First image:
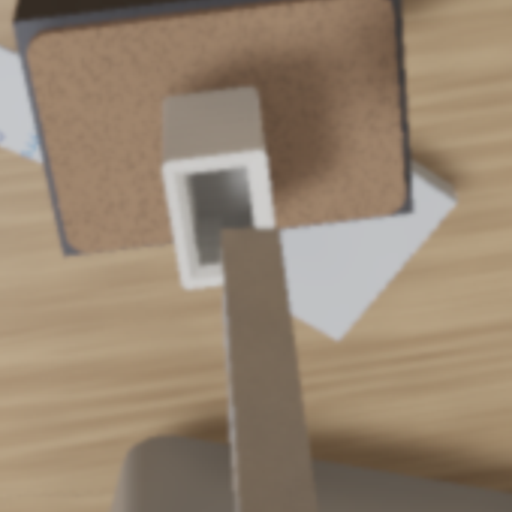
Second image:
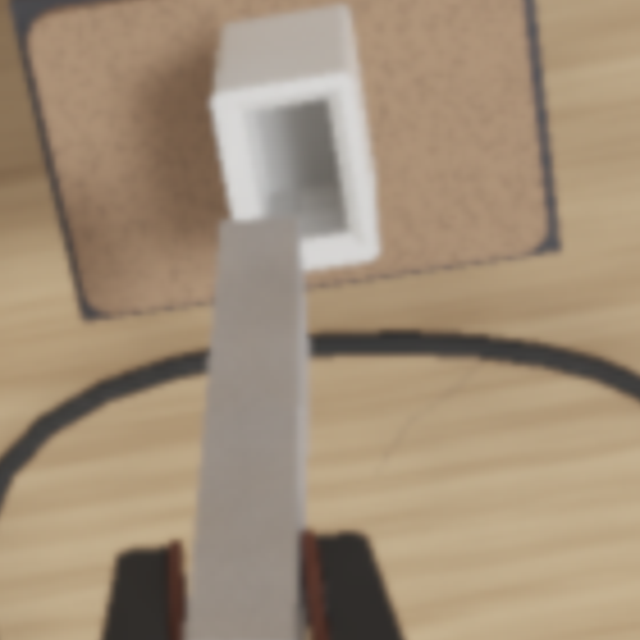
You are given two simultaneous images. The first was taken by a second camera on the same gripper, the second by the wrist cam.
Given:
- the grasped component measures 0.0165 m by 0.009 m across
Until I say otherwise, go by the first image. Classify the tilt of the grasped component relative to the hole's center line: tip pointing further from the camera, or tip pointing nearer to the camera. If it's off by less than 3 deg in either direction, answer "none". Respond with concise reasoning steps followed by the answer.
Tip at (251, 274)
50 mm back along its center line: (270, 474)
If it were straight, that would be at (270, 474)
The difference has a component of 0.0 px further from the camera
At about 6.1 px/mm, that's 0.0 / 6.1 = 0.0 mm
Its rear end leans asin(0.0 / 50) = 0° that way
Final answer: none

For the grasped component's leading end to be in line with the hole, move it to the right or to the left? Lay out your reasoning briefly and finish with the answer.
Tip at (251, 274), hole at (222, 221)
Gap along the axis ≈ 23.1 mm
Pushed straight in, it lands at (244, 203)
Its miss has a component of 22.9 px to the right
Scale that way ≈ 5.92 px/mm
Offset = 22.9 / 5.92 = 3.9 mm
Final answer: left

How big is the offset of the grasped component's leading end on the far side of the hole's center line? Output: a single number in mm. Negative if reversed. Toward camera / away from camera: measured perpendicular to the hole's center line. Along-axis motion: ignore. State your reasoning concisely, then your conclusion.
The first image: tip at (251, 274), hole at (222, 221)
The second image: tip at (265, 283), hole at (296, 178)
Let g be the gap along the axis, d the offset away from the first image's camera, and s the offset to the right in the first image
s ≈ 3.9 mm
In the first image it looks 8.4 mm out along the axis: 0.48 g + 0.88 d - 0.01 s = 8.4
In the second image it looks 12.0 mm out along the axis: 0.38 g - 0.92 d + 0.11 s = 12.0
Solving: g = 23.1 mm, d = -3.0 mm
Final answer: -3.0

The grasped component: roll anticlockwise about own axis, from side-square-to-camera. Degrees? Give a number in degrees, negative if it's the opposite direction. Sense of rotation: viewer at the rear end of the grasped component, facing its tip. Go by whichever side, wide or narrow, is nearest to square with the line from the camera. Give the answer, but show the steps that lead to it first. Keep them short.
Across its tip, its midline runs from (222, 275) to (280, 273)
Square to the camera, that would run from (222, 276) to (279, 271)
So it's rolled about 4° clockwise
Final answer: -4

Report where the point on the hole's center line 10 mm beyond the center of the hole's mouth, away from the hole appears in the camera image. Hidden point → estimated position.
(224, 251)

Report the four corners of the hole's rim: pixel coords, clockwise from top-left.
(184, 177), (247, 170), (259, 263), (198, 271)

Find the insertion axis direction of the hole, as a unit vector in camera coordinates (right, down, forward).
[-0.07, -0.58, 0.81]

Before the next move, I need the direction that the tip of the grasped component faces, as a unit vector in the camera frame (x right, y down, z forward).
[-0.07, -0.58, 0.81]

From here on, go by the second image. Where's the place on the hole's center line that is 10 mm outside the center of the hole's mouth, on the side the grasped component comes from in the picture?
(296, 210)

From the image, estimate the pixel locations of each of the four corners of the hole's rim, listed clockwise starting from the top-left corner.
(241, 115), (328, 101), (350, 238), (266, 251)

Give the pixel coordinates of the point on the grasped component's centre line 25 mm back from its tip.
(260, 383)

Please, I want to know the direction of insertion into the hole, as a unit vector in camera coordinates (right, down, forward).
[0.06, -0.52, 0.85]

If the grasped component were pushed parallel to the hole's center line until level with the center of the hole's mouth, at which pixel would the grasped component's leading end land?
(268, 204)
